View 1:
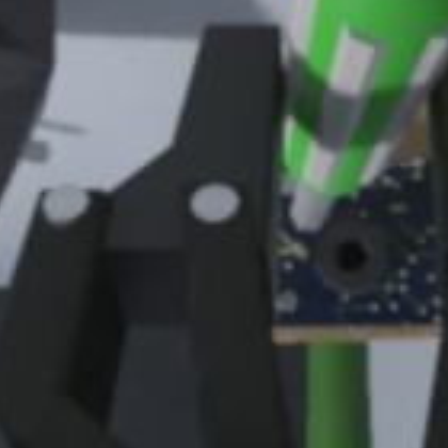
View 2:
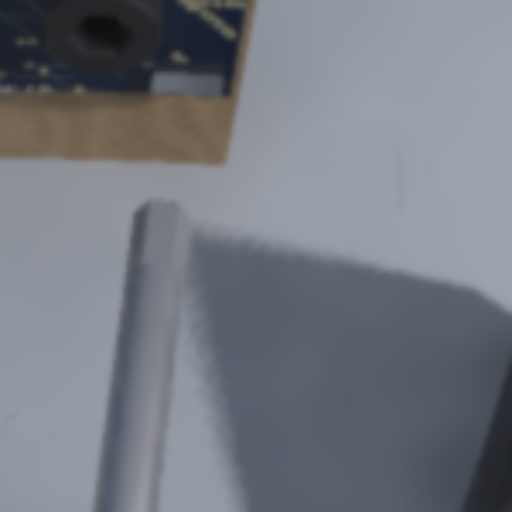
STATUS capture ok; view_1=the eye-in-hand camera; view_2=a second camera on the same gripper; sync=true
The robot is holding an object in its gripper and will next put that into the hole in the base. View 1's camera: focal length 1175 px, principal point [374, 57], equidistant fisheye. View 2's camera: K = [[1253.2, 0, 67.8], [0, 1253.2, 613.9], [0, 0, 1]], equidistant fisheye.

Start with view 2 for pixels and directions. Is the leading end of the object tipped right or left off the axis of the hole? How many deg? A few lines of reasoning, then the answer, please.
Leading end at [163, 213]
30 mm back along its center line: [136, 427]
If it were straight, that would be at [164, 431]
The difference has a component of 28.5 px left
At about 8.86 px/mm, that's 28.5 / 8.86 = 3.2 mm
Its back end leans asin(3.2 / 30) = 6° that way, so its leading end points right
Answer: Right, 6°
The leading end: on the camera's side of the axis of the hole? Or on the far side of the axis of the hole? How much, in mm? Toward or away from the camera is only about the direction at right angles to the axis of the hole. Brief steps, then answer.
Leading end at [163, 213], hole at [101, 36]
Gap along the axis ≈ 26.0 mm
Pushed straight in, it lands at [160, 58]
Its miss has a component of 21.7 px away from the camera
Scale that way ≈ 4.93 px/mm
Offset = 21.7 / 4.93 = 4.4 mm
Answer: Far side, 4.4 mm
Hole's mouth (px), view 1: [351, 254]
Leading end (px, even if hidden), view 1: [308, 214]
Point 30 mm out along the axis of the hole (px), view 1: [349, 231]
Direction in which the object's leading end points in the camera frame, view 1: [-0.11, 0.30, 0.95]
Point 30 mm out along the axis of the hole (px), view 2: [98, 219]
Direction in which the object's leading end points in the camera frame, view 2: [0.13, -0.95, 0.29]
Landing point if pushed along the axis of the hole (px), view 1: [314, 236]
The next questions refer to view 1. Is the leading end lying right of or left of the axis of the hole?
Left
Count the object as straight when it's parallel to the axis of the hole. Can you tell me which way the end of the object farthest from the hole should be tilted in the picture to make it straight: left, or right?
Left
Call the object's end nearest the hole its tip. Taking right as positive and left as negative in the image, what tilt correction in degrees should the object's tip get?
6°
